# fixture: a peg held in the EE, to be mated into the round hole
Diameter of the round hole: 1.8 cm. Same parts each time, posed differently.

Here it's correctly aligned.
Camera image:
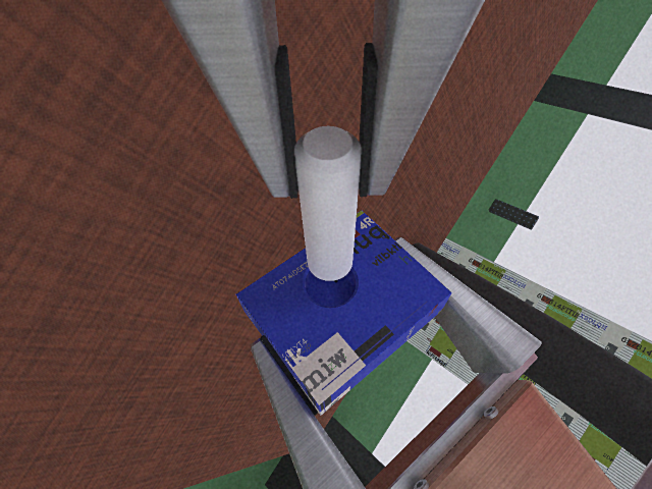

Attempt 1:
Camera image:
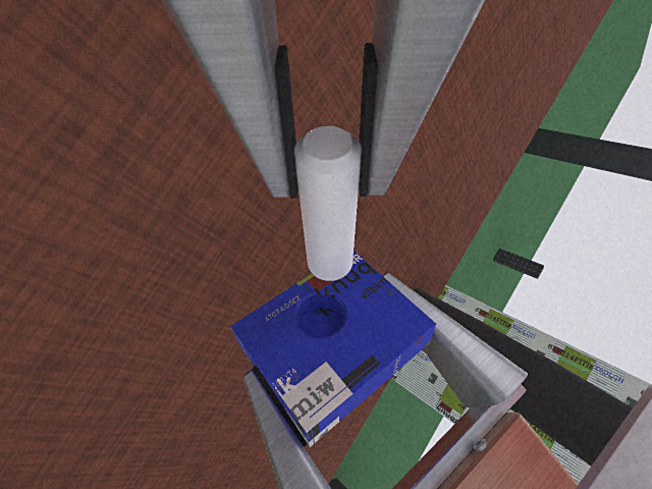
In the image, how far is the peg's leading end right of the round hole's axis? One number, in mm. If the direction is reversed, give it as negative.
4.4
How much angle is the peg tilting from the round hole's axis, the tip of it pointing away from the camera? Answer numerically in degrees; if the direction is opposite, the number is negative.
7.8
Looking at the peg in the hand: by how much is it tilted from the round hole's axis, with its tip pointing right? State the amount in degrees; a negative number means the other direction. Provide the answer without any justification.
-0.4
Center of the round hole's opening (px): (320, 313)
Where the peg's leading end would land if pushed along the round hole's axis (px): (331, 305)
